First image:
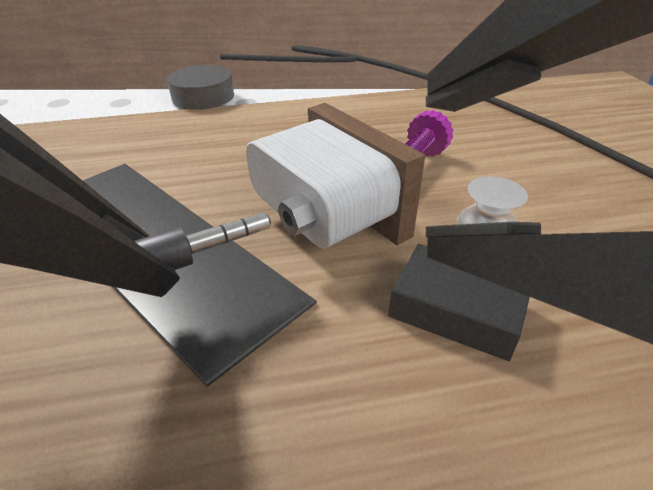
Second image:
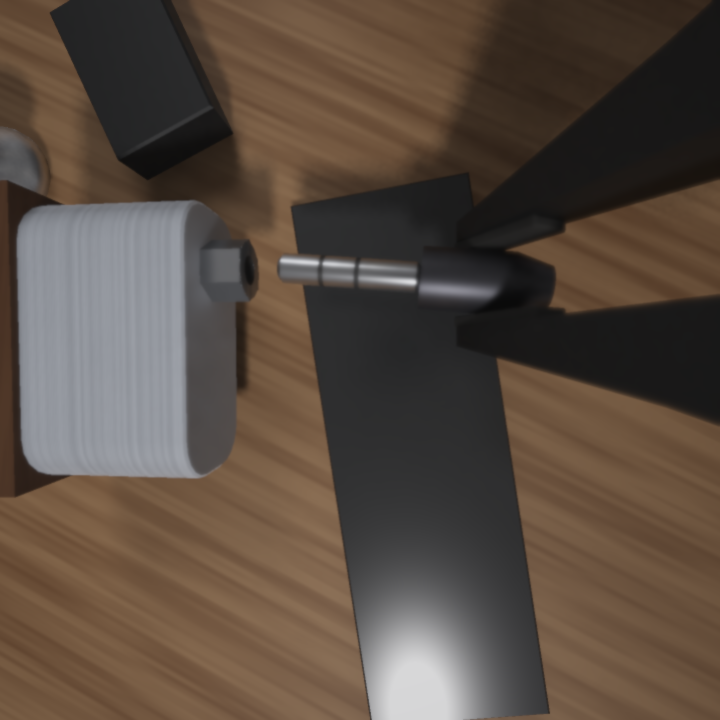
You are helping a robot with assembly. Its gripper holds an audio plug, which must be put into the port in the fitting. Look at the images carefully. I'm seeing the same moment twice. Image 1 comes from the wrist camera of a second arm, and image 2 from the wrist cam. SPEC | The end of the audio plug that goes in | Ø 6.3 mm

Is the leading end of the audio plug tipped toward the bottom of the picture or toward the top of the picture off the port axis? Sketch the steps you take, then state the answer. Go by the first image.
Leading end at [268, 219]
30 mm back along its center line: [185, 245]
If it were straight, that would be at [190, 254]
The difference has a component of 9.2 px toward the top of the picture
At about 3.07 px/mm, that's 9.2 / 3.07 = 3.0 mm
Its tail end leans asin(3.0 / 30) = 6° that way, so its leading end points toward the bottom of the picture
=> Down

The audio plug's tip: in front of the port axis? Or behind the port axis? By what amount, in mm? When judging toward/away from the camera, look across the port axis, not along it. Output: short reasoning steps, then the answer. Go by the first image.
The first image: leading end at [268, 219], port at [287, 219]
The second image: leading end at [280, 267], port at [249, 270]
Let g be the gap along the axis, d the offset away from the first image's camera, and s the offset downward in the first image
s ≈ -2.6 mm
In the first image it looks 6.5 mm out along the axis: 0.91 g + 0.41 d = 6.5
In the second image it looks -0.4 mm across the axis (down is positive): 0.87 d - 0.5 s = -0.4
Solving: g = 8.0 mm, d = -2.0 mm
=> In front, 2.0 mm

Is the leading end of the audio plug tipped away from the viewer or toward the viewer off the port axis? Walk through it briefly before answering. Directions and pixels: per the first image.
If it were straight, the audio plug would be seen about 68° from end-on
It's seen about 71° from end-on
Its tail end leans 71 - 68 = 3° away from the viewer, so its leading end points toward the viewer
=> Toward

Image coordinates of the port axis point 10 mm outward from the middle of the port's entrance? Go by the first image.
[264, 229]

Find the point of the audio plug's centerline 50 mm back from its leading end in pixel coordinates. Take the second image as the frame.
[521, 285]

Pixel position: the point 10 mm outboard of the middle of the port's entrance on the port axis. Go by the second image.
[293, 269]

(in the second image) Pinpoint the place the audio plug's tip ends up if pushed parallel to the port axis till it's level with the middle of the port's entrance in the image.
[244, 268]

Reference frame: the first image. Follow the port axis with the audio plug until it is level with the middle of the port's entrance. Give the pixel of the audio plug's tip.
[286, 211]

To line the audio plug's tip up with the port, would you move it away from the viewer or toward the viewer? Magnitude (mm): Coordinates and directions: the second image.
Away, 3.2 mm

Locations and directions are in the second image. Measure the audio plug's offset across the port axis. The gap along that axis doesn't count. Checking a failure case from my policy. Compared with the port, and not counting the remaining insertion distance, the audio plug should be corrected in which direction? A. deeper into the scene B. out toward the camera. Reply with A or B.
A

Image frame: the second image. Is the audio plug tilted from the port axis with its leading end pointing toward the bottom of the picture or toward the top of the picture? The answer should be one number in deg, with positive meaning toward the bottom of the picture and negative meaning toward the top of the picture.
-5

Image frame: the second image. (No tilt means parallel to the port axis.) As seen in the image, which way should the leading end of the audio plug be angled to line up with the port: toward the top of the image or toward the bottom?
bottom
